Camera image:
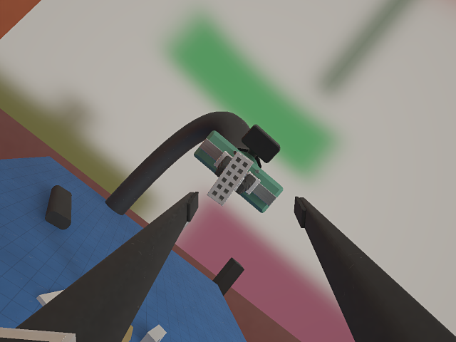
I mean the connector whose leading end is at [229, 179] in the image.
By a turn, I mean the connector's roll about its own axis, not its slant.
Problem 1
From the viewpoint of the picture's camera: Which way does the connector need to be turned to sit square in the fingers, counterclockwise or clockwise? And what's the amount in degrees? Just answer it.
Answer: 5° clockwise

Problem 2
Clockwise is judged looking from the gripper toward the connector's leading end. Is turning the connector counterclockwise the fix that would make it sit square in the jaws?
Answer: yes

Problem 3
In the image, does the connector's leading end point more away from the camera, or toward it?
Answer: toward

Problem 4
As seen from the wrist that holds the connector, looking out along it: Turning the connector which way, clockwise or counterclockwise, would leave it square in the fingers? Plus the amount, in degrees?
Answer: 5° counterclockwise
